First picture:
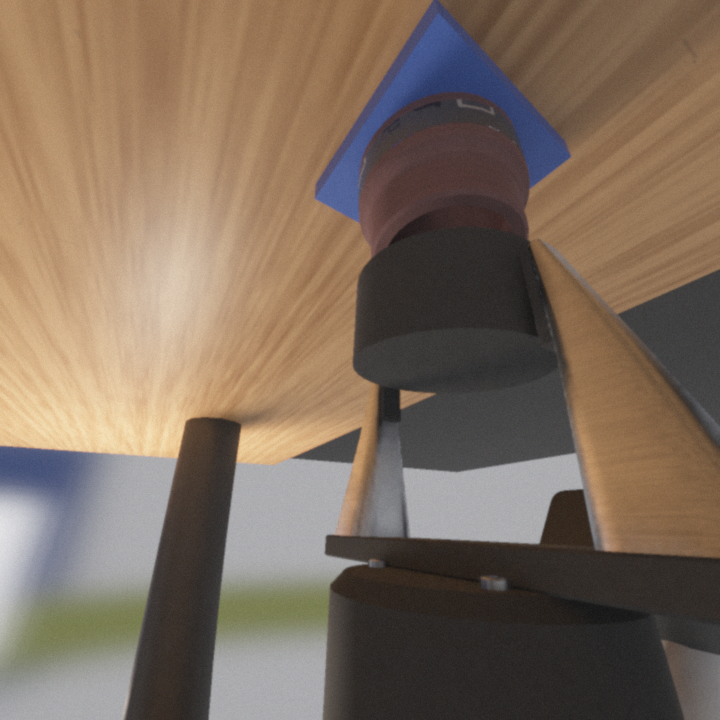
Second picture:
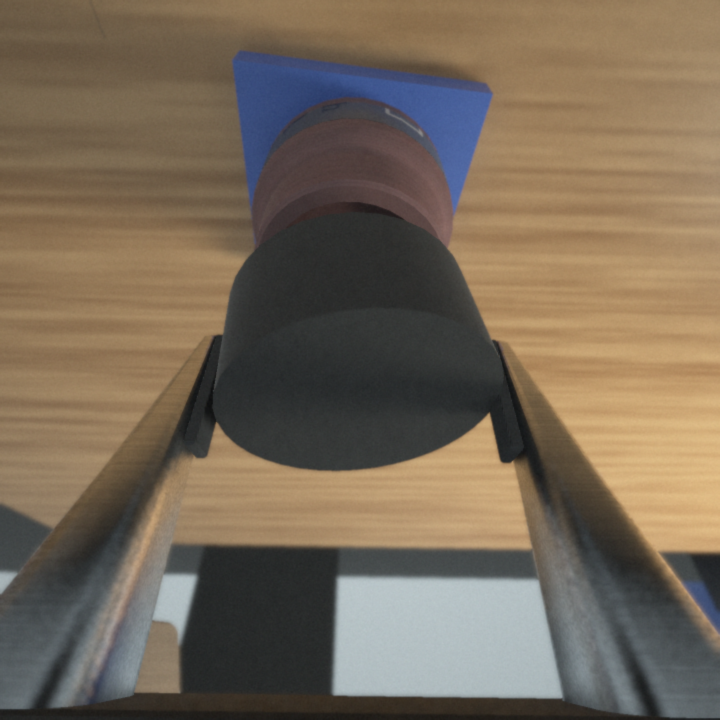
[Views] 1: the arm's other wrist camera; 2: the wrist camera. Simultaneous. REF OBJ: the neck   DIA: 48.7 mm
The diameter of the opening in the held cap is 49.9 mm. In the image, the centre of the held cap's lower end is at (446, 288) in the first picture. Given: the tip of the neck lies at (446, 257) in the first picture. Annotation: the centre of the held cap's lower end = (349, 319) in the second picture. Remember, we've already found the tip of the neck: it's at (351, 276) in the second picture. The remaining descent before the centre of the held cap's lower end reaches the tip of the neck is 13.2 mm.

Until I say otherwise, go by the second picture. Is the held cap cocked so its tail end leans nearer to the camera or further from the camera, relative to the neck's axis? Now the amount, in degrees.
0°

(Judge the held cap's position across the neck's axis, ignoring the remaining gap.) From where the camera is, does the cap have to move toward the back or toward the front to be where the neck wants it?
front

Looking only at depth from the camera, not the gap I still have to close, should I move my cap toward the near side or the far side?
Toward the near side.

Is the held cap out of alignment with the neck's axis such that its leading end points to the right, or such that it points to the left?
Left

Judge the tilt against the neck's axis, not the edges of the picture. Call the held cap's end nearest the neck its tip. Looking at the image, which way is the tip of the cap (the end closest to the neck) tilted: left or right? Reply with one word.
left
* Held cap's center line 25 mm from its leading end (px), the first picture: (450, 367)
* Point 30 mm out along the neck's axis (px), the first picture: (458, 339)
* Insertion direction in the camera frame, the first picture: [0.00, -0.90, 0.43]
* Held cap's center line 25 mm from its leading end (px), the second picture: (361, 409)
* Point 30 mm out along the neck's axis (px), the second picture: (347, 370)
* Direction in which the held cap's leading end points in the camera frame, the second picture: [-0.11, -0.77, 0.63]
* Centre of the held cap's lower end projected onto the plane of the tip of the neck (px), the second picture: (351, 282)
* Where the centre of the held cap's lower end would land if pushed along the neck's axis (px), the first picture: (442, 255)

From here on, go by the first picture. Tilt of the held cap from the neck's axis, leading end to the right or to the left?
Right
